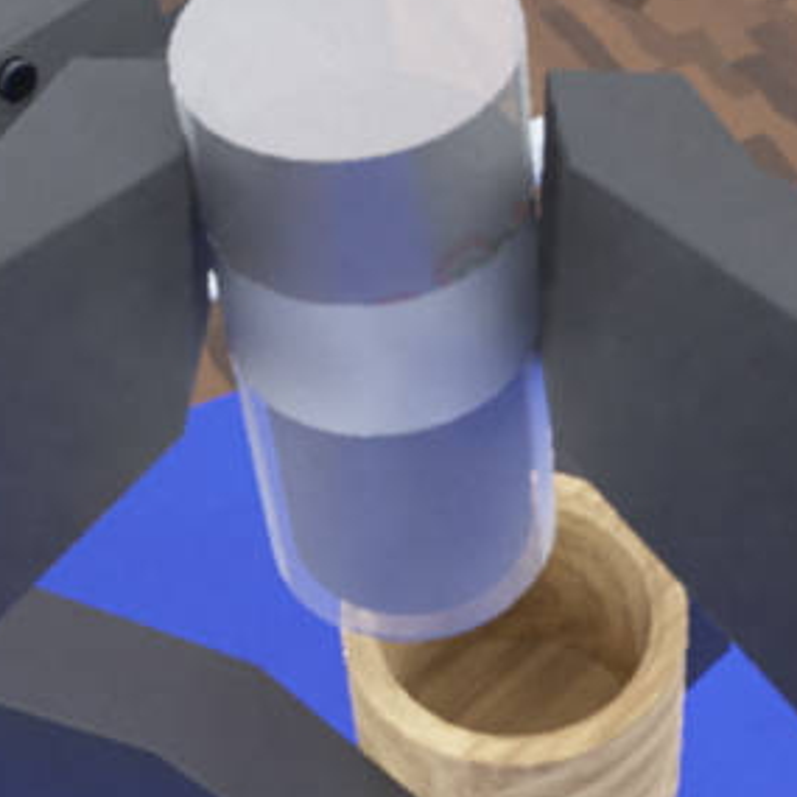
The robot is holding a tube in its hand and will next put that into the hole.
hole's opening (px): (512, 605)
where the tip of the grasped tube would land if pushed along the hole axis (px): (422, 610)
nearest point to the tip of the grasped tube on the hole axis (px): (508, 524)
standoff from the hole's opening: 10 mm
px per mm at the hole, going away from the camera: 11.3
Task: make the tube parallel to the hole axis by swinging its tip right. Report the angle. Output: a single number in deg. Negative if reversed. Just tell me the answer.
-1
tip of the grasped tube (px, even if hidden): (414, 528)
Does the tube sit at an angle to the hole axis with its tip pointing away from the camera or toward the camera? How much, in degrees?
toward, 1°
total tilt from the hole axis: 2°
